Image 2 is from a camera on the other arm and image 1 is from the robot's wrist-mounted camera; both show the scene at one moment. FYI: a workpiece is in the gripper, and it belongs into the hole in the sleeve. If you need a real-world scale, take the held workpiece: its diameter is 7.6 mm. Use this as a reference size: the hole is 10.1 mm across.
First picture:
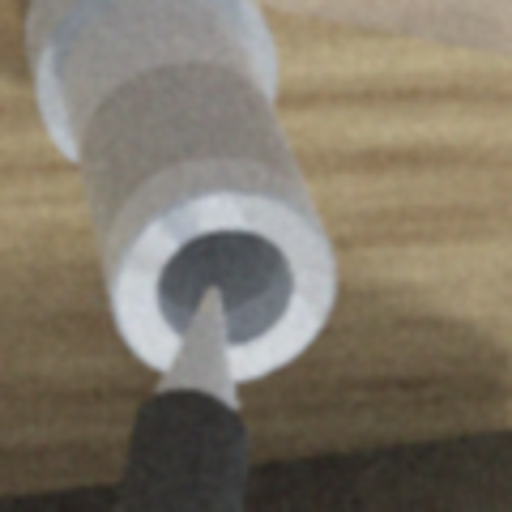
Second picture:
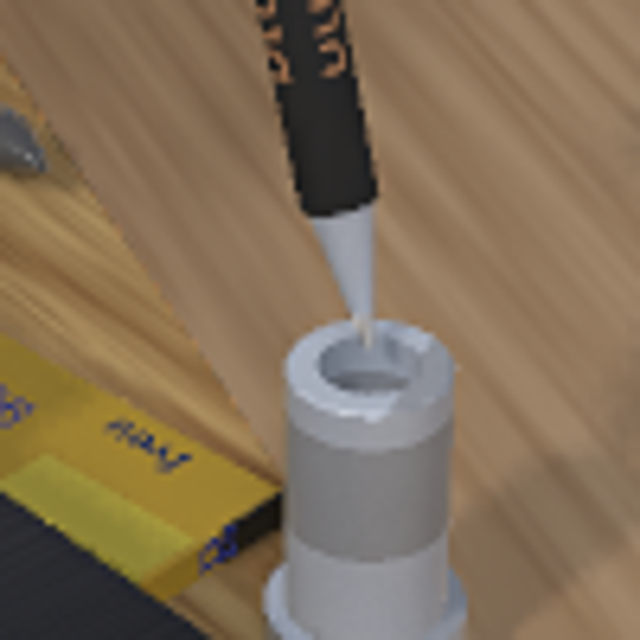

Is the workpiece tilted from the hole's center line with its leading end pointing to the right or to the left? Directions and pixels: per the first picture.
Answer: Right
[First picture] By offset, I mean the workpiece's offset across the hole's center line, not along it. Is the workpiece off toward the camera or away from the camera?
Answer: toward the camera
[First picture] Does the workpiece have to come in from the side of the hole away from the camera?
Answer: No
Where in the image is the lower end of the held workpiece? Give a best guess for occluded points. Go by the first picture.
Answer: (213, 292)
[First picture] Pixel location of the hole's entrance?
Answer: (224, 289)
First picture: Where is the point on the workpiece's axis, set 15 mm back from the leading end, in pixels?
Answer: (190, 438)
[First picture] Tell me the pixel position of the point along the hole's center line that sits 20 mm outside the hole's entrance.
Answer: (287, 484)
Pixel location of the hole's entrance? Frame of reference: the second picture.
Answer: (370, 364)
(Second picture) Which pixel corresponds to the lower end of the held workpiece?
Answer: (368, 347)
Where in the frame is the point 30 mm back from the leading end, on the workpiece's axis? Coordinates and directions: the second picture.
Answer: (307, 45)
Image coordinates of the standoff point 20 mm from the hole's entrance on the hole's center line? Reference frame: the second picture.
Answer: (374, 182)
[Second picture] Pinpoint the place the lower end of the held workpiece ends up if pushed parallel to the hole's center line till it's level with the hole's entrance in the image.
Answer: (368, 357)
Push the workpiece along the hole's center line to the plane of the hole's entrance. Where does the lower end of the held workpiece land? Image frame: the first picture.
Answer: (210, 282)
